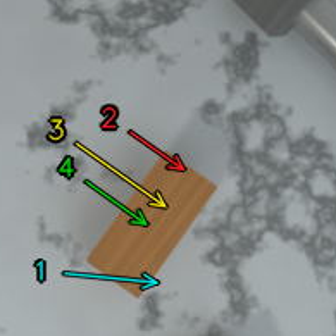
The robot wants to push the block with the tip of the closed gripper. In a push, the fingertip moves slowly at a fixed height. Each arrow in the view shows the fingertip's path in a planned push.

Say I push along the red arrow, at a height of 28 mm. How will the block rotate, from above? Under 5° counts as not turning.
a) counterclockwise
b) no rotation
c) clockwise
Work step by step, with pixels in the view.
The push goes from (129, 131) to (183, 169).
In the view, it goes mostly right.
The center of mass is at (150, 226).
The push's line passes above the center of mass.
Pushing right, above the center of mass, turns it clockwise.
Answer: c
